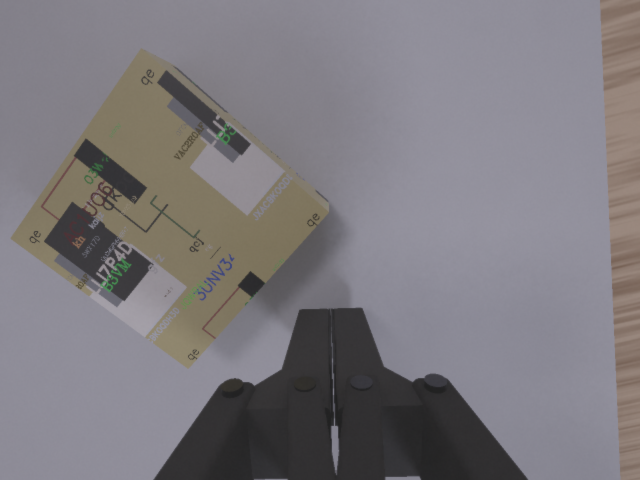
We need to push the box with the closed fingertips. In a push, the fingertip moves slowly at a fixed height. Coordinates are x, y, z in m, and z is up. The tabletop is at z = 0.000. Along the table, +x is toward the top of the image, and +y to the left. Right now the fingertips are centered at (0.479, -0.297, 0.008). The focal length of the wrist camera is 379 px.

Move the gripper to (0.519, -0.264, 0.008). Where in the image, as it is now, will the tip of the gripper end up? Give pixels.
(221, 209)

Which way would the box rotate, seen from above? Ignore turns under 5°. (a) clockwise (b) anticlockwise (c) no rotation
b
